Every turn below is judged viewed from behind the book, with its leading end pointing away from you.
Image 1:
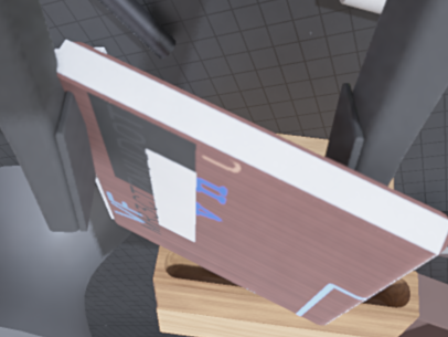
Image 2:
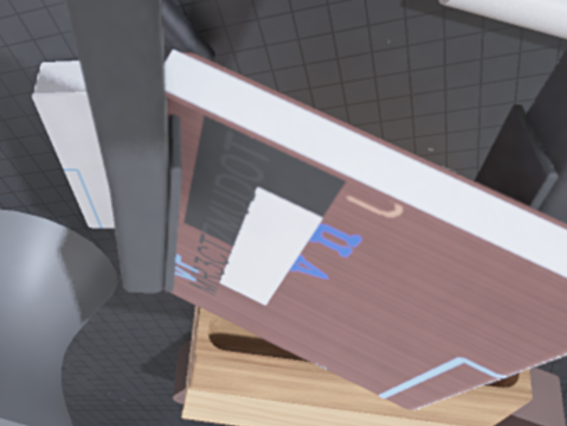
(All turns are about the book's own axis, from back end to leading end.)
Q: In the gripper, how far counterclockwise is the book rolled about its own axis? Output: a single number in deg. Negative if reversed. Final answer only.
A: -27
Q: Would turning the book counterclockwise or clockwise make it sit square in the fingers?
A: counterclockwise
